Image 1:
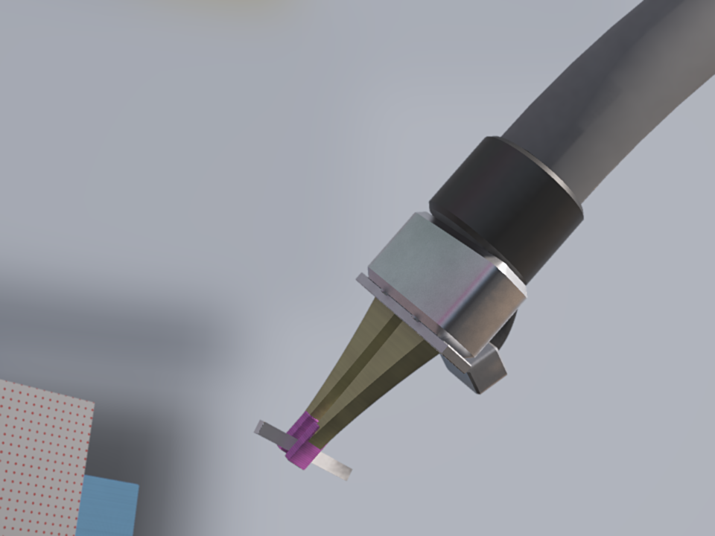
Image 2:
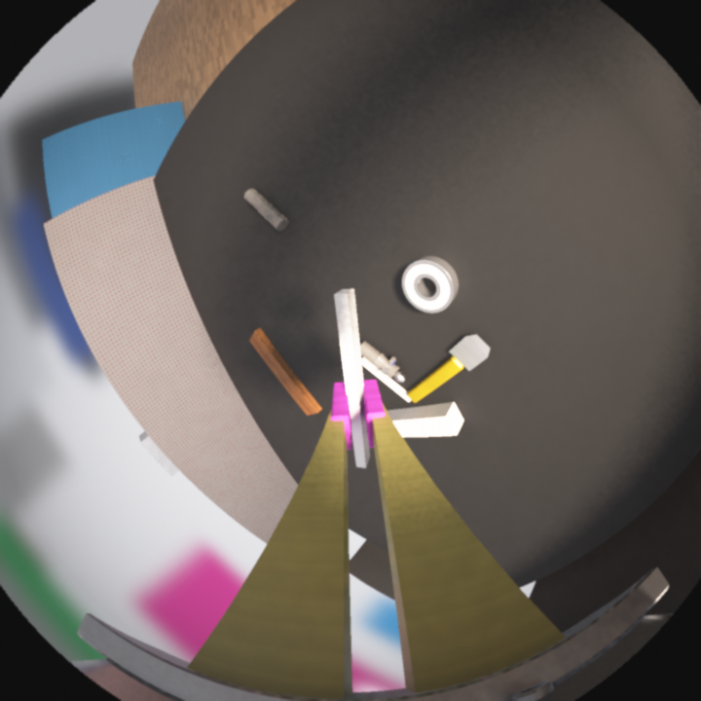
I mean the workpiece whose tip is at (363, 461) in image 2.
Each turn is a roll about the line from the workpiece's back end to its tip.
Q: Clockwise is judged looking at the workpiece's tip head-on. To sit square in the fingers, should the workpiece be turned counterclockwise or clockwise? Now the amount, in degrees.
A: Clockwise, 17.9 degrees
